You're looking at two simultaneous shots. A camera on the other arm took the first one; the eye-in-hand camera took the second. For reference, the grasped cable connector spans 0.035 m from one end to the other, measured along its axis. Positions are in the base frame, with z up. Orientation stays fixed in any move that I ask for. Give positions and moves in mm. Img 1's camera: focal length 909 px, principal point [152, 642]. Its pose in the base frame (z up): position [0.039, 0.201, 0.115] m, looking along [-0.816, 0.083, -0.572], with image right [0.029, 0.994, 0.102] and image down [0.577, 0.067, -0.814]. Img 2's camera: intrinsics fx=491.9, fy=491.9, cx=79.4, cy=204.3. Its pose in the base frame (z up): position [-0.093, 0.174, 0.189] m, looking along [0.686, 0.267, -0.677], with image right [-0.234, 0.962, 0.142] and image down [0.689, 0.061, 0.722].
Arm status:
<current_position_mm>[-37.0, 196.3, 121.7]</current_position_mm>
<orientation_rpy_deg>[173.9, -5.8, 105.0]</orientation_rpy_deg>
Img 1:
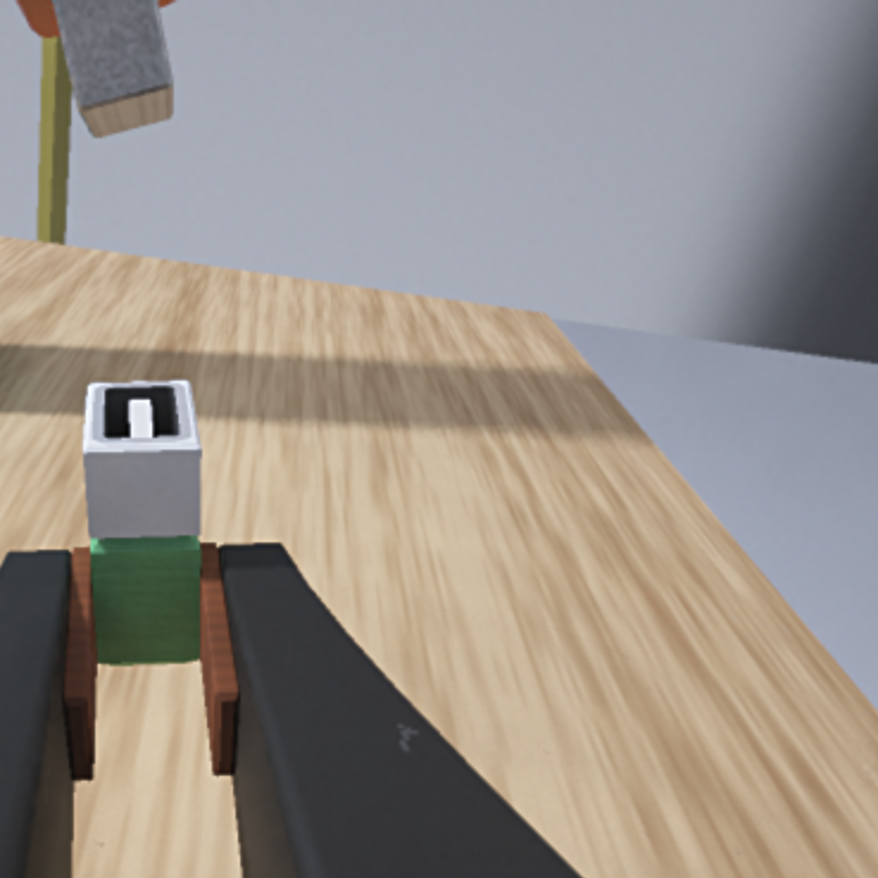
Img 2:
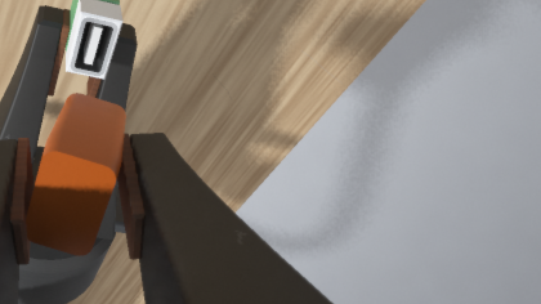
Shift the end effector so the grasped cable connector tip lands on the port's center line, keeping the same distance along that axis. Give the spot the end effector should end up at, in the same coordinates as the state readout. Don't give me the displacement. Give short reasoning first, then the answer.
Now at [-37.0, 196.3, 121.7]
Move by [-5.1, 0.1, 0.1]
x: -37.0 - 5.1 = -42.1
y: 196.3 + 0.1 = 196.4
z: 121.7 + 0.1 = 121.8
=> [-42.1, 196.4, 121.8]
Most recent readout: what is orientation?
[173.9, -5.8, 105.0]
